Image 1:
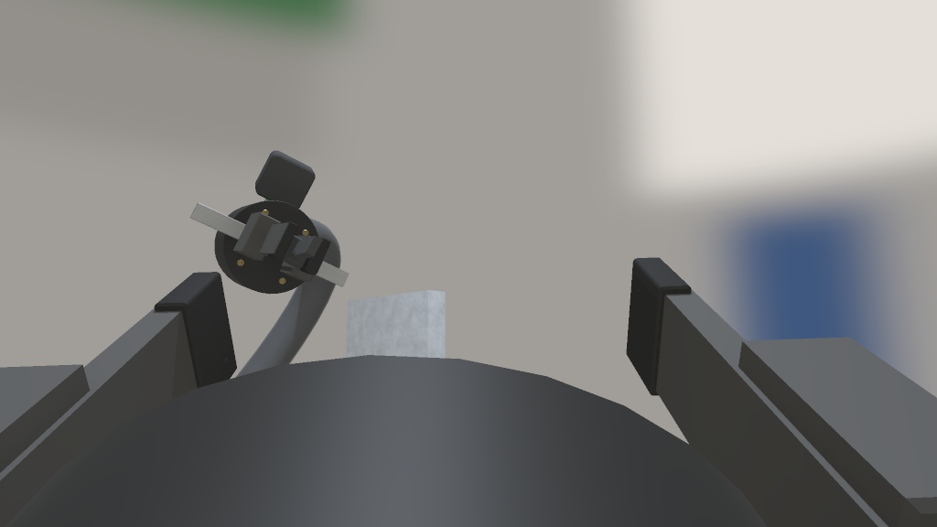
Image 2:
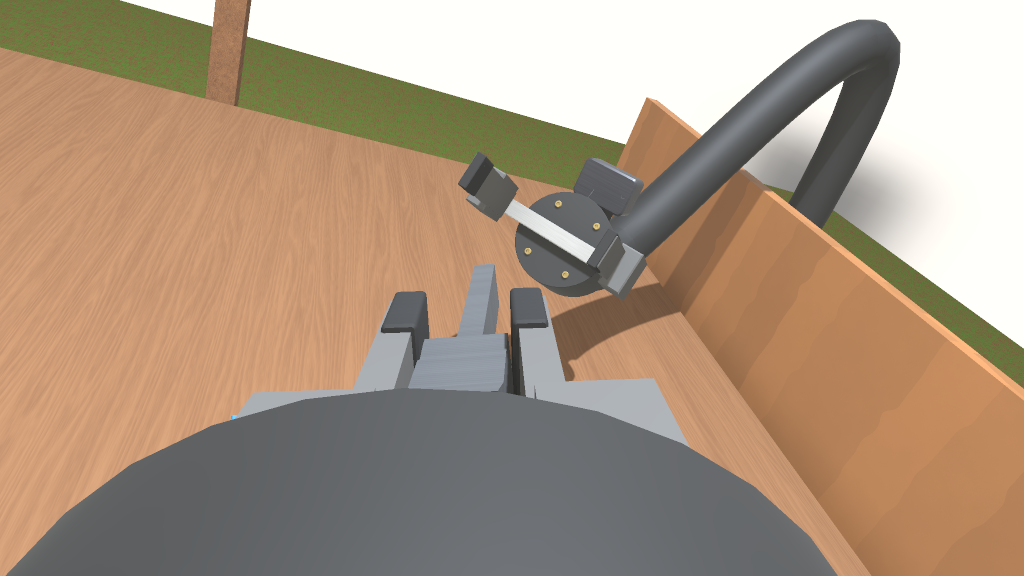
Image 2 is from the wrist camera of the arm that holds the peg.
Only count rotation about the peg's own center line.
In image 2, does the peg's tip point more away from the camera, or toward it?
Away
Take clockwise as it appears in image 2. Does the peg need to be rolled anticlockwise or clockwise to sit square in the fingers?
Clockwise
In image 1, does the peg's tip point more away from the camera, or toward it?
Toward
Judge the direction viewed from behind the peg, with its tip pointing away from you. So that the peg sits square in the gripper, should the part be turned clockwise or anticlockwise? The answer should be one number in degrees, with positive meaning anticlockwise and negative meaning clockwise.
-4
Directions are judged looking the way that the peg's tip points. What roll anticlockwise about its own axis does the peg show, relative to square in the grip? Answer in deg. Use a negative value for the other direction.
4
